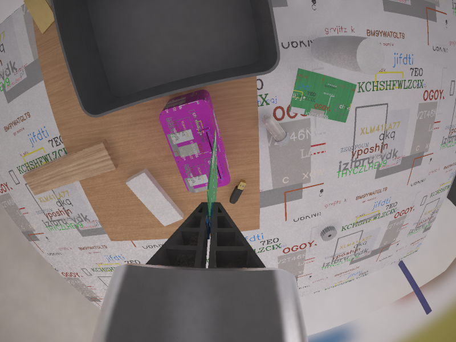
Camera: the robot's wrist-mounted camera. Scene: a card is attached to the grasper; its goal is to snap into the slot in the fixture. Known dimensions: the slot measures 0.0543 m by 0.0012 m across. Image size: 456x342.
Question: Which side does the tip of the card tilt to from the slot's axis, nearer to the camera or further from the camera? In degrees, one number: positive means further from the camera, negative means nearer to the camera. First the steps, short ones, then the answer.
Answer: Tip at (216, 156)
50 mm back along its center line: (213, 190)
If it were straight, that would be at (218, 188)
The difference has a component of 1.1 px further from the camera
At about 1.1 px/mm, that's 1.1 / 1.1 = 1.0 mm
Its tail end leans asin(1.0 / 50) = 1° that way, so its tip points nearer to the camera
Answer: -1
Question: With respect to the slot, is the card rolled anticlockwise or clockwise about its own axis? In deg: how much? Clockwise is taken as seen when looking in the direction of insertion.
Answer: 13 degrees clockwise
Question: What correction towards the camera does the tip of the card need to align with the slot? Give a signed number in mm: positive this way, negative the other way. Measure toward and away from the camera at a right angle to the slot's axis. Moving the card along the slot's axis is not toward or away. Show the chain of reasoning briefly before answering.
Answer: Tip at (216, 156), slot at (214, 156)
Gap along the axis ≈ 14.2 mm
Pushed straight in, it lands at (215, 149)
Its miss has a component of 6.9 px nearer to the camera
Scale that way ≈ 0.91 px/mm
Offset = 6.9 / 0.91 = 7.6 mm
Answer: -7.6
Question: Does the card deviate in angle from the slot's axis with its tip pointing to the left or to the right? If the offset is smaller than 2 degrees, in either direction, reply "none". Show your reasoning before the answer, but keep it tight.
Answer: Tip at (216, 156)
50 mm back along its center line: (213, 190)
If it were straight, that would be at (218, 188)
The difference has a component of 5.6 px to the left
At about 1.37 px/mm, that's 5.6 / 1.37 = 4.1 mm
Its tail end leans asin(4.1 / 50) = 5° that way, so its tip points to the right
Answer: Right
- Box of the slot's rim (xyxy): [206, 132, 221, 178]
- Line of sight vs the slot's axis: 28 degrees
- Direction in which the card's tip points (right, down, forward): [0.00, -0.54, 0.84]
